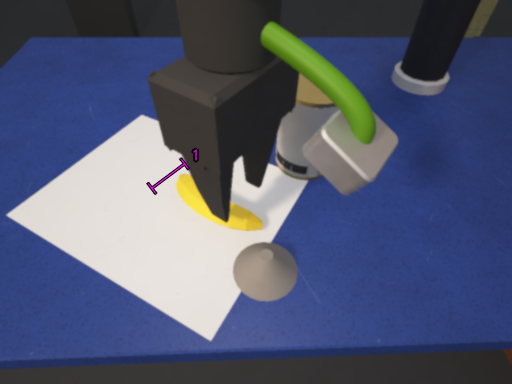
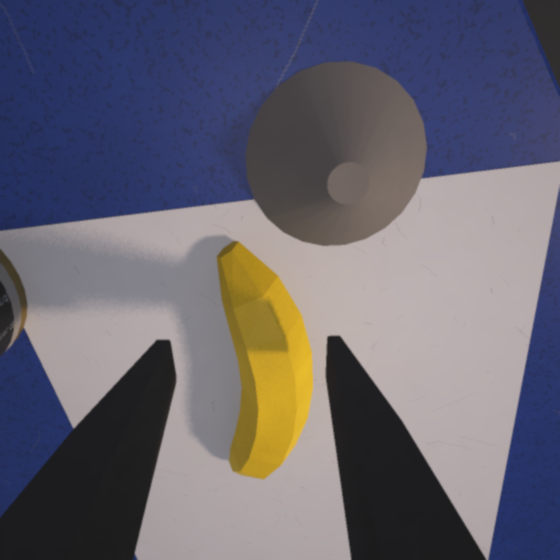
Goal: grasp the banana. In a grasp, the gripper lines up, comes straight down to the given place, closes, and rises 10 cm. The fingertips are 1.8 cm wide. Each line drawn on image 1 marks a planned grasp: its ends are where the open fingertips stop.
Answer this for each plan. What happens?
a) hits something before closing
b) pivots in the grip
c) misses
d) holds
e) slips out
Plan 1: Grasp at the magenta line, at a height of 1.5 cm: c
